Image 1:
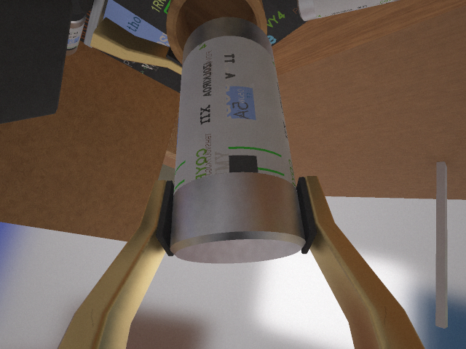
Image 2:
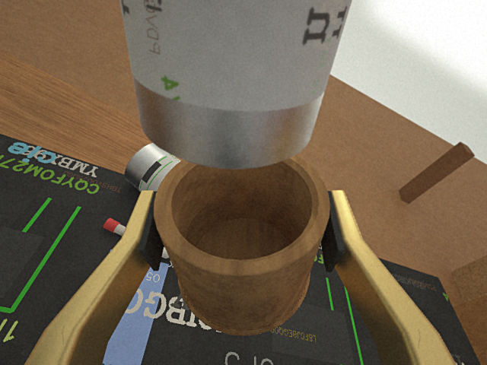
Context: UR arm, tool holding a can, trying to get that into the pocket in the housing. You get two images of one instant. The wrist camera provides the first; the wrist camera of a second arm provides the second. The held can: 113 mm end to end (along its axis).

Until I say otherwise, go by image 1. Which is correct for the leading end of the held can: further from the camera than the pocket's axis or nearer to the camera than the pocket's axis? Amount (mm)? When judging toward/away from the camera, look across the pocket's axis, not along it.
0.3 mm nearer
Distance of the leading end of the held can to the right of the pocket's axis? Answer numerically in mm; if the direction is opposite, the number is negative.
+6.4
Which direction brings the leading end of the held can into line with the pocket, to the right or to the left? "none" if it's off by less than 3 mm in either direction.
left
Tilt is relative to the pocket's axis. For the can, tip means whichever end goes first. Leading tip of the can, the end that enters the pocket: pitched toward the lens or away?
Toward the lens
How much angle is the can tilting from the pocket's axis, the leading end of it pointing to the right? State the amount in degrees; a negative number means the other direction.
-1
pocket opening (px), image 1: [217, 36]
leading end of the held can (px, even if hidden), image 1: [227, 59]
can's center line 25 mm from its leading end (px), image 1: [229, 89]
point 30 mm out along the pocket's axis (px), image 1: [217, 61]
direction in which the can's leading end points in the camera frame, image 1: [-0.04, -0.89, 0.46]
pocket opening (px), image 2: [241, 192]
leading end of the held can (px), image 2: [228, 122]
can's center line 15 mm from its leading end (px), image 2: [231, 75]
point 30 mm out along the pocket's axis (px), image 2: [239, 126]
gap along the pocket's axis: 27.9 mm
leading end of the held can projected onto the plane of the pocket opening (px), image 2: [232, 183]
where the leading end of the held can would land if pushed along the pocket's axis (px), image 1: [226, 35]
